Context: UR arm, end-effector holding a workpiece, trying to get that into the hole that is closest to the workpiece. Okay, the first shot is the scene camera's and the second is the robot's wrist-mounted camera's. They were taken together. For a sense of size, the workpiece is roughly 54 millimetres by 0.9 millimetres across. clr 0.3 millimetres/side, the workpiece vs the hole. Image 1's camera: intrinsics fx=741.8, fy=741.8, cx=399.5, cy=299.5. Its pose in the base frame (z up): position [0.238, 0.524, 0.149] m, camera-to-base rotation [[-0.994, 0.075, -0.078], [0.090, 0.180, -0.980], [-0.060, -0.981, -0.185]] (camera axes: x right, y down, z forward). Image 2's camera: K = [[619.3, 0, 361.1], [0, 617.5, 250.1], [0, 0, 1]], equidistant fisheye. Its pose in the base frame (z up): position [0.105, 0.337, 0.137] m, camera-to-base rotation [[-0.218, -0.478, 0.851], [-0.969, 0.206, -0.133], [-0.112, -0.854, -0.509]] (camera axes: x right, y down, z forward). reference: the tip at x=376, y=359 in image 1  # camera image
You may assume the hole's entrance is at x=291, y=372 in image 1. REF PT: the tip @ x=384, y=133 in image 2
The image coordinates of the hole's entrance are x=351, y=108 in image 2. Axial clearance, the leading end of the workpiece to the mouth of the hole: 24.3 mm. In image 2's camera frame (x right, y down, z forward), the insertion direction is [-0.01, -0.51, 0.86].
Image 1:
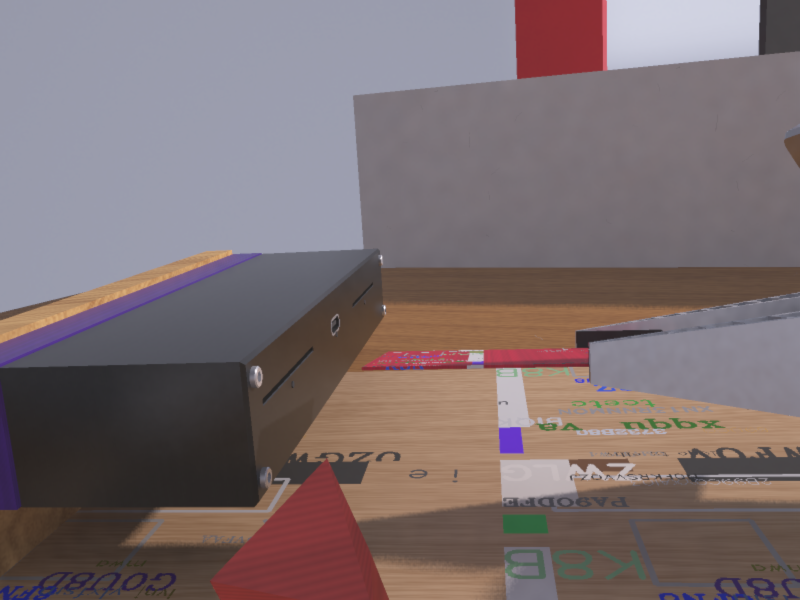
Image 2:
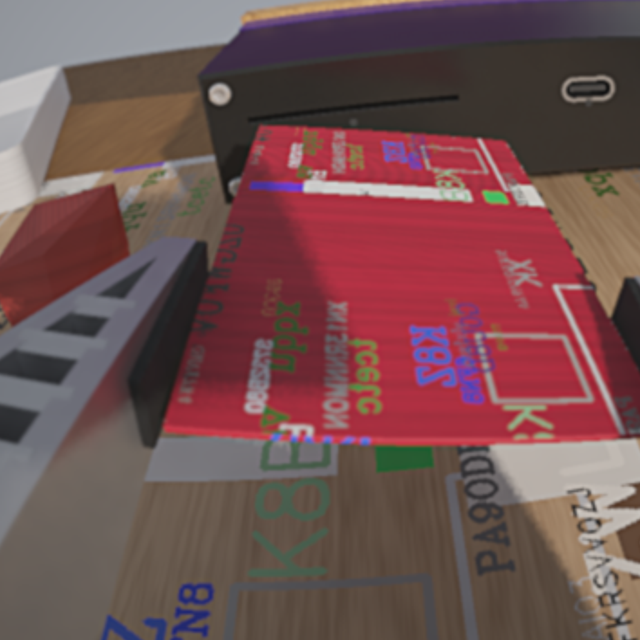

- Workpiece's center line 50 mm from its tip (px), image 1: x=546, y=356
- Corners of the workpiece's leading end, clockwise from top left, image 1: x=362, y=366, x=387, y=351, x=387, y=354, x=362, y=369
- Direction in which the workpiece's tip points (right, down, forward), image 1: [-0.99, 0.03, 0.11]
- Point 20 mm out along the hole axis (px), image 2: x=351, y=134
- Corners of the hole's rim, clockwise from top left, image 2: x=250, y=118, x=454, y=95, x=454, y=100, x=251, y=123
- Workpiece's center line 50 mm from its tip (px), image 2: x=404, y=254
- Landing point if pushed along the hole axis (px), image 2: x=380, y=101
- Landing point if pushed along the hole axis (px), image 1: x=297, y=361
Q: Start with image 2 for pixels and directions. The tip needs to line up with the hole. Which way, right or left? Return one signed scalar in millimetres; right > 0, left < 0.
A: -7.3
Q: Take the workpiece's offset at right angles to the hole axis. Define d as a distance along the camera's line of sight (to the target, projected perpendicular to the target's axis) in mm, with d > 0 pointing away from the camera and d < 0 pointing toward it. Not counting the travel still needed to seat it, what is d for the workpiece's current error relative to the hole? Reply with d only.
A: -1.5
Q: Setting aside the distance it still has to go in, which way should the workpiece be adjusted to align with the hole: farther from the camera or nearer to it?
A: Farther
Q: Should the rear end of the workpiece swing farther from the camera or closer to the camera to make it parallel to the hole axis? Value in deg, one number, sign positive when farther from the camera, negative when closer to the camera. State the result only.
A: -0.7
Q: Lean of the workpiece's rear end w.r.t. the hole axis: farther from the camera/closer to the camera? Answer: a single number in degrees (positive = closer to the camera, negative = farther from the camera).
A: -0.7
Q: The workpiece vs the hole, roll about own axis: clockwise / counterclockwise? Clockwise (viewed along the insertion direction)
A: Clockwise
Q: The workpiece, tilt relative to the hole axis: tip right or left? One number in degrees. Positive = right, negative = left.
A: -1.1
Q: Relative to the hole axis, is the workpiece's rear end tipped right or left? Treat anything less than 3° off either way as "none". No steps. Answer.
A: none
